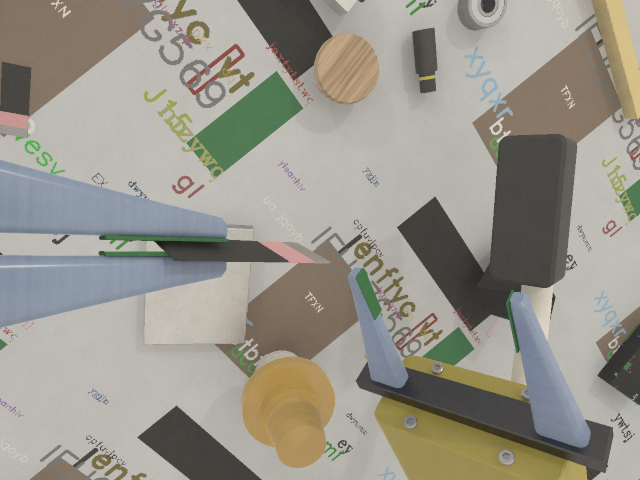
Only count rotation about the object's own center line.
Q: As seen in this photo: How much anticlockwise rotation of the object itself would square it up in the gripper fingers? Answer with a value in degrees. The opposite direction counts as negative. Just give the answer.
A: 19

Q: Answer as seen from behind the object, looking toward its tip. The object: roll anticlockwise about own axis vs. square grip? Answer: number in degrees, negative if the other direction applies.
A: -19

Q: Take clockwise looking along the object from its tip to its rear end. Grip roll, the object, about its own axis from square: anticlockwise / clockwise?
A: Anticlockwise

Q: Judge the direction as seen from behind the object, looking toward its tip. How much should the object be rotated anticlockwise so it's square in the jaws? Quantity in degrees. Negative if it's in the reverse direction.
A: 19
